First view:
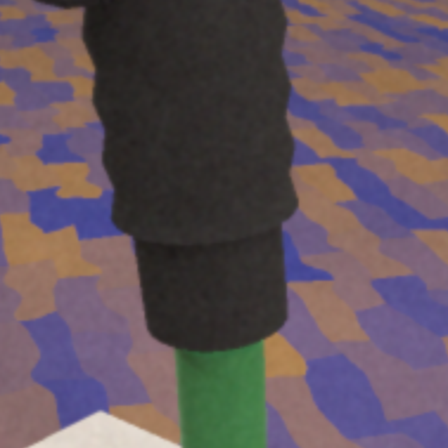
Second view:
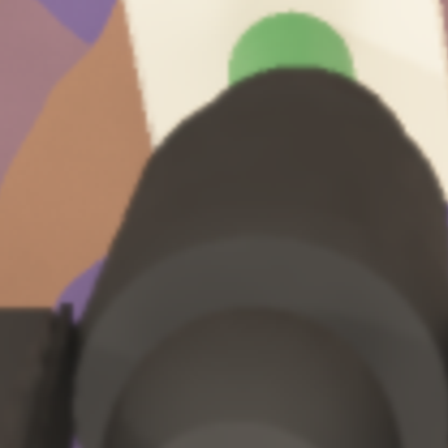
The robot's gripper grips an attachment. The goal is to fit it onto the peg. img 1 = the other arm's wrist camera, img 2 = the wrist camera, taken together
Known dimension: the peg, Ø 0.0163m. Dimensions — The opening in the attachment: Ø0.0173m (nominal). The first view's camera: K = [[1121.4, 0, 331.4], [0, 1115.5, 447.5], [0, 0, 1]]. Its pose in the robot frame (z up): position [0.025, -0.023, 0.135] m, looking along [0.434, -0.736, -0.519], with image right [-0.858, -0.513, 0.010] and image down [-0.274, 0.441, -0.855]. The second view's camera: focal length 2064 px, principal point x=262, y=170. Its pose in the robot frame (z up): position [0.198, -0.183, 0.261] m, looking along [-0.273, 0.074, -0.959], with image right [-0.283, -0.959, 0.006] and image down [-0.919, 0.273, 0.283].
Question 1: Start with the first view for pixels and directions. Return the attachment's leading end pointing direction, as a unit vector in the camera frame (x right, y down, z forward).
[0.04, 0.83, 0.55]
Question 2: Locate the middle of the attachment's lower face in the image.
x=217, y=318
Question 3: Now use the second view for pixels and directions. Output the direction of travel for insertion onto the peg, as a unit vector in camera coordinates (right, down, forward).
[-0.01, -0.28, 0.96]
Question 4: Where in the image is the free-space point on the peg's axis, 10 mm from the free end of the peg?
x=301, y=196
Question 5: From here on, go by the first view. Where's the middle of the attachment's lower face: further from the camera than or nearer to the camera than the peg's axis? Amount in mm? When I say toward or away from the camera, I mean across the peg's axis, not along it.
0.0 mm
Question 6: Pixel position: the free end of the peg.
x=218, y=337
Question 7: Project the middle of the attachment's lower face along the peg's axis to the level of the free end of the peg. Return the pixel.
x=218, y=337
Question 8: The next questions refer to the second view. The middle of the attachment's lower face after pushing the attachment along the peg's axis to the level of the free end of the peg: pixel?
x=298, y=169
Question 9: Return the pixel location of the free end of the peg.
x=298, y=169
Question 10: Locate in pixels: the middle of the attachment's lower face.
x=298, y=178
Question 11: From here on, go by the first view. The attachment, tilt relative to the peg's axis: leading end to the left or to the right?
right
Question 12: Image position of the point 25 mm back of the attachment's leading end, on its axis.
x=202, y=184
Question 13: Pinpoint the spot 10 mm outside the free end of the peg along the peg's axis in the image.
x=216, y=285
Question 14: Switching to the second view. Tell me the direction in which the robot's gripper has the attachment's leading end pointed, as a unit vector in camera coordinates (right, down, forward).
[0.06, -0.28, 0.96]
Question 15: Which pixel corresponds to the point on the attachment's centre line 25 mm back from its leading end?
x=287, y=252
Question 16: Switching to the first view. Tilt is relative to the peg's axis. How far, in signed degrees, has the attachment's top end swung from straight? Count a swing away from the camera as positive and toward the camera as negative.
-2°
